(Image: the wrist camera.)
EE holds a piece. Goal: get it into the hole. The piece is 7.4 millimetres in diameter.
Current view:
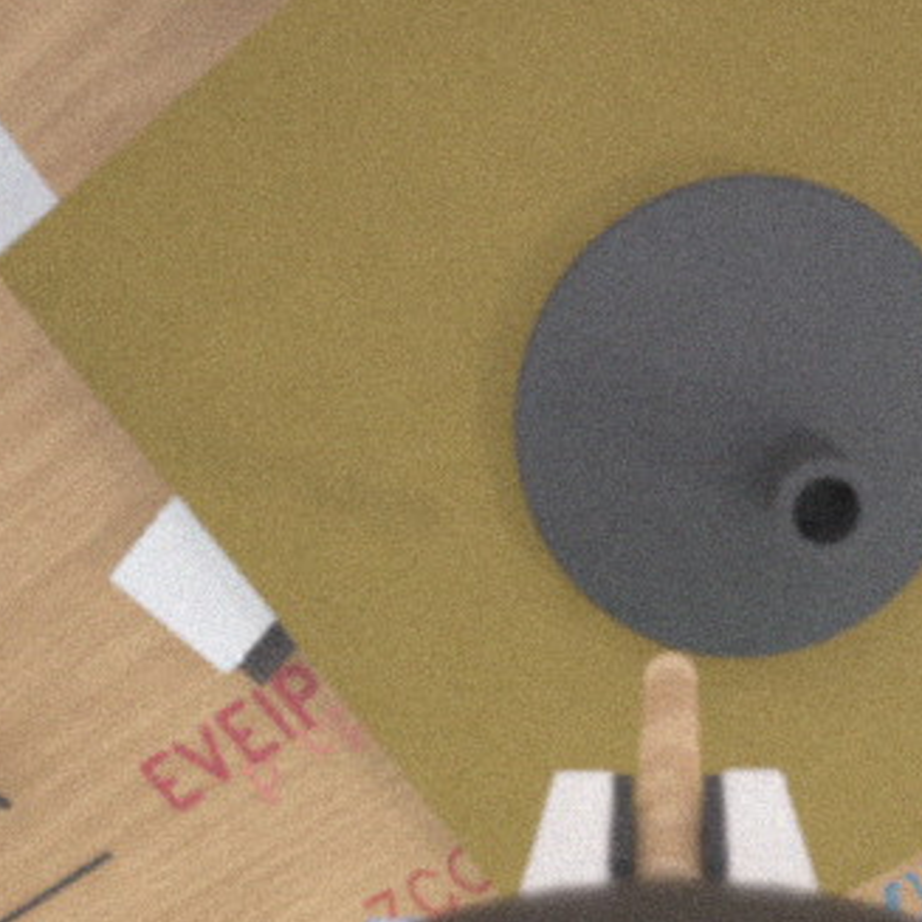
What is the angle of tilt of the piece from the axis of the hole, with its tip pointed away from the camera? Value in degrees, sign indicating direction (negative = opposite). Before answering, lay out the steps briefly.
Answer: If it were straight, the piece would be seen about 19° from end-on
It's seen about 24° from end-on
Its rear end leans 24 - 19 = 5° further from the camera, so its tip points nearer to the camera
Final answer: -5
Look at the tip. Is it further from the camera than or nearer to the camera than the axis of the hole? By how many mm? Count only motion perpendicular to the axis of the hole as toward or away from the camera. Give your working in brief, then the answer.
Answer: Tip at [670, 675], hole at [826, 511]
Gap along the axis ≈ 0.4 mm
Pushed straight in, it lands at [670, 674]
Its miss has a component of 119.5 px further from the camera
Scale that way ≈ 6.8 px/mm
Offset = 119.5 / 6.8 = 17.6 mm
Final answer: further, 17.6 mm
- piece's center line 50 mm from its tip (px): [668, 864]
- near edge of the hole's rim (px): [820, 477]
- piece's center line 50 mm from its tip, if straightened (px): [669, 831]
